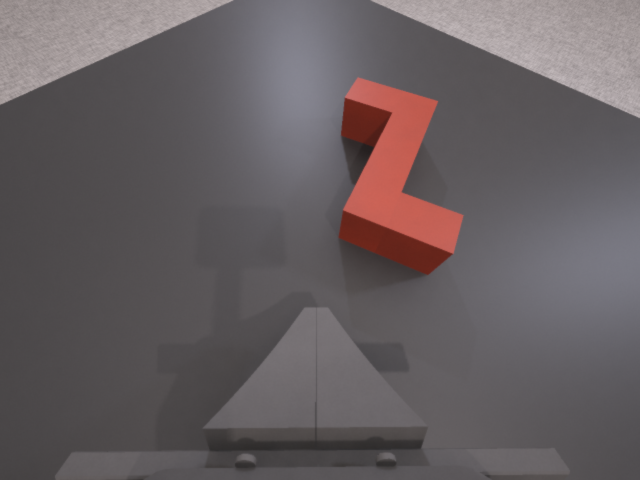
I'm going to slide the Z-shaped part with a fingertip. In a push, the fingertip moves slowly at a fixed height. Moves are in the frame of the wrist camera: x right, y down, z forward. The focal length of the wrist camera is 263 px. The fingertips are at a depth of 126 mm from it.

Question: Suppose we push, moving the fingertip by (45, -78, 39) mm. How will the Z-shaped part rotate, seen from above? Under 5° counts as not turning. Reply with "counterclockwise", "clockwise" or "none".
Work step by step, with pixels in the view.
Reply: The push goes from (316, 315) to (388, 172).
In the view, it goes mostly up.
The center of mass is at (389, 167). Projected to the push's height, it's at (394, 155).
The push's line passes through the center of mass.
Pushing up, through the center of mass, slides it with almost no turn.
Answer: none
